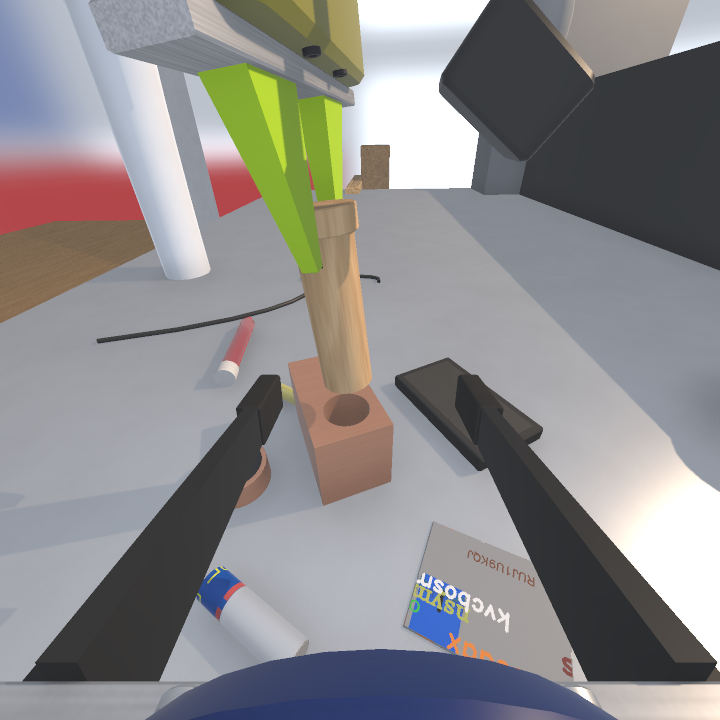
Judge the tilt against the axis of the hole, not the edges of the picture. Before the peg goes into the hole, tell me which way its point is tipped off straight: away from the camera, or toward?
Toward
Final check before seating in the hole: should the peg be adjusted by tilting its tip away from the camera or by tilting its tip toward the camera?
It should be adjusted by tilting its tip 3° away from the camera.
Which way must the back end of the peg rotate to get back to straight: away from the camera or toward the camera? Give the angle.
Toward the camera, 3°
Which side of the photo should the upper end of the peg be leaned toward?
The right.
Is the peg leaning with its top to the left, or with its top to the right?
Top to the left
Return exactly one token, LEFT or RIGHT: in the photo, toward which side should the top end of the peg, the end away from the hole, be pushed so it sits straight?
RIGHT
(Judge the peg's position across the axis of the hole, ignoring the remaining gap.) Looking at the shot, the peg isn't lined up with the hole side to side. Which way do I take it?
Left
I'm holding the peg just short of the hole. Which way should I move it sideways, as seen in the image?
Left.
